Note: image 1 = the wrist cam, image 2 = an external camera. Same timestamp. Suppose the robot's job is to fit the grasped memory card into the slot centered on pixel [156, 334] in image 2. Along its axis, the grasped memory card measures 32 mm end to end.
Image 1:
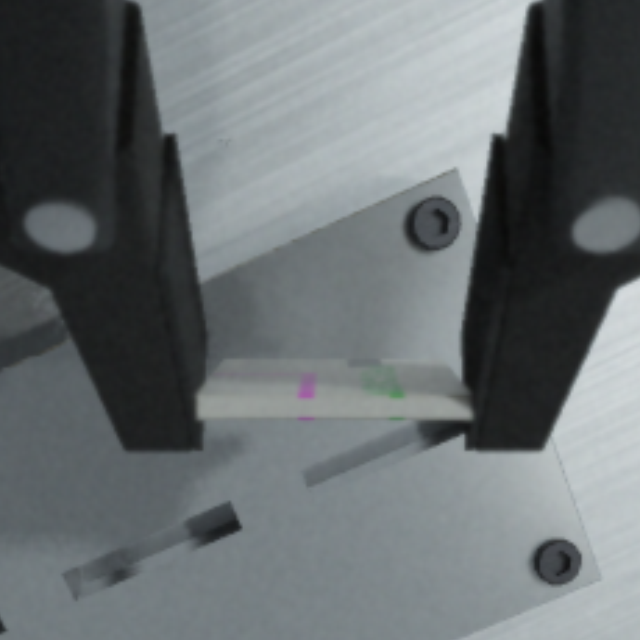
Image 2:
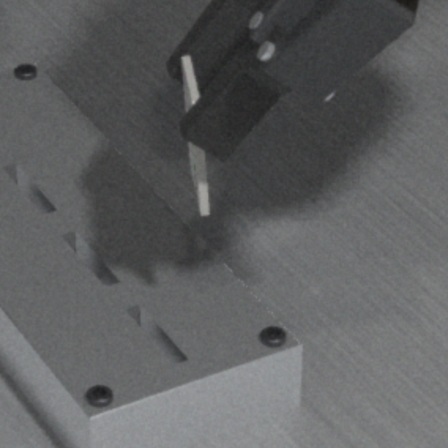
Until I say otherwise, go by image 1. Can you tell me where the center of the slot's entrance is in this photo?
x=392, y=447
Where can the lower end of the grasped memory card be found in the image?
x=333, y=367
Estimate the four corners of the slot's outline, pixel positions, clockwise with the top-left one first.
x=300, y=470, x=473, y=395, x=484, y=425, x=312, y=499
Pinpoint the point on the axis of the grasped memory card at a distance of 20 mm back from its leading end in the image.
x=333, y=390
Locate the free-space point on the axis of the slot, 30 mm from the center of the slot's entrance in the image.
x=420, y=471
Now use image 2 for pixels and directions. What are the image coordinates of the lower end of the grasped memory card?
x=199, y=191
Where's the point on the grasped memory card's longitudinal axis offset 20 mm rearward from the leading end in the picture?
x=194, y=121
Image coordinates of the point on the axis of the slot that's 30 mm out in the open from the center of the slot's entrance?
x=156, y=238
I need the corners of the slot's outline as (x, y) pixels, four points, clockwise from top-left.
x=124, y=308, x=139, y=303, x=188, y=359, x=173, y=365
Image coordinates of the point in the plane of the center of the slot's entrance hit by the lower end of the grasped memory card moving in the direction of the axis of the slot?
x=198, y=305
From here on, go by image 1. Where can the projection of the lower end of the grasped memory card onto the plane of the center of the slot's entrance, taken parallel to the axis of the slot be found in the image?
x=316, y=358
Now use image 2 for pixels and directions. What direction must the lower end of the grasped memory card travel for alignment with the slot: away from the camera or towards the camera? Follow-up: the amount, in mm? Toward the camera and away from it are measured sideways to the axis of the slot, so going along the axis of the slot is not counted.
11.9 mm towards
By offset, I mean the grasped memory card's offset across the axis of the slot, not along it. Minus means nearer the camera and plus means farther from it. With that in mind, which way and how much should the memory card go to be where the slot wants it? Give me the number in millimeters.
-11.9 mm
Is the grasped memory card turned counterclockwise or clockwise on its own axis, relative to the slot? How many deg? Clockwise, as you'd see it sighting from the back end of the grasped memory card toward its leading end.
23° clockwise
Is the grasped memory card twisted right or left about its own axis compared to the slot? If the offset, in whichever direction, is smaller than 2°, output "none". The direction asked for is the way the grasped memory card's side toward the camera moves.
left
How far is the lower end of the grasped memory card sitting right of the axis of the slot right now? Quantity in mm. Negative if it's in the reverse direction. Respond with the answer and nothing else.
10.9
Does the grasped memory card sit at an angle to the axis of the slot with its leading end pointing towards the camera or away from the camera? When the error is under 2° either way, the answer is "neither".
towards
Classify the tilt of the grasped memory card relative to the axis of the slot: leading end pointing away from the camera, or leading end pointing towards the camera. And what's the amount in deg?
3° towards
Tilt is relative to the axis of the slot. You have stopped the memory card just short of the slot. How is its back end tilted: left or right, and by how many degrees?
Left, 4°
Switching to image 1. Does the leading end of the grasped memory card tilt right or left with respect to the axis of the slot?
right
